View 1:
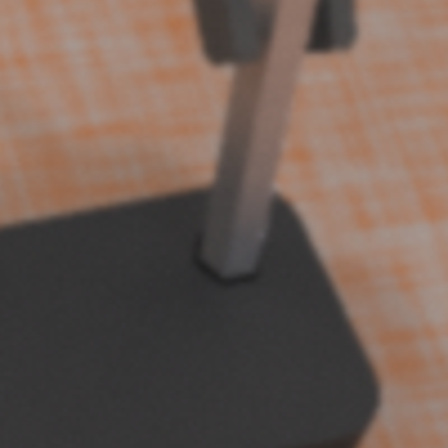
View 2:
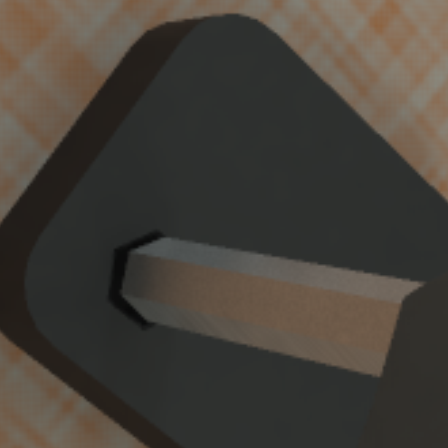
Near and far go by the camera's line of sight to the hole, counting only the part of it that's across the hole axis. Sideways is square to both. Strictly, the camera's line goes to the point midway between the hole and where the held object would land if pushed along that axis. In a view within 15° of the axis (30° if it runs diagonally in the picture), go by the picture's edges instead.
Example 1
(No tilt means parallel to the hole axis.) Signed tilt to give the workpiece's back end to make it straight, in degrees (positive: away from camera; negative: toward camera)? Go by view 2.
-6°

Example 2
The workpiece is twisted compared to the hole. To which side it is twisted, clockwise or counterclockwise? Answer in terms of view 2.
Clockwise

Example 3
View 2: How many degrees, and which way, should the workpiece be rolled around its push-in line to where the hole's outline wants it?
4° counterclockwise.

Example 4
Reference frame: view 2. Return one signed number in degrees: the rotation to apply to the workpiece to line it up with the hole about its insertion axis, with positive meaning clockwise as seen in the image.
-4

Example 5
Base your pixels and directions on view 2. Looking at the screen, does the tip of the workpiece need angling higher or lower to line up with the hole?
Lower
